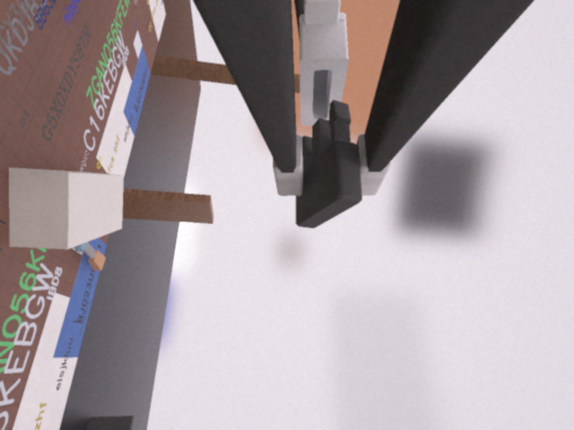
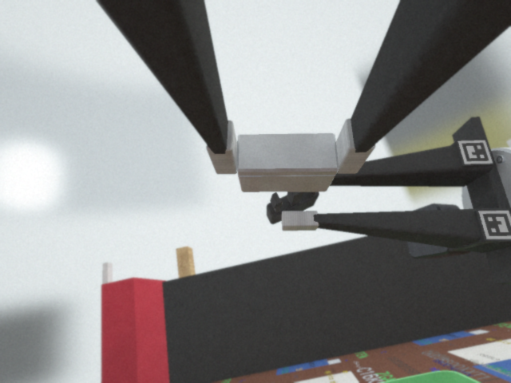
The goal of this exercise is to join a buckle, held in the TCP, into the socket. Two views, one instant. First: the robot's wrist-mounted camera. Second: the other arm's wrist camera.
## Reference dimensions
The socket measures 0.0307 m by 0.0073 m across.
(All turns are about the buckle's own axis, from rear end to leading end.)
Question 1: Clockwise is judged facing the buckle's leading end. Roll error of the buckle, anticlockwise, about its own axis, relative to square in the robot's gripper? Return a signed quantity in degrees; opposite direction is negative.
+25
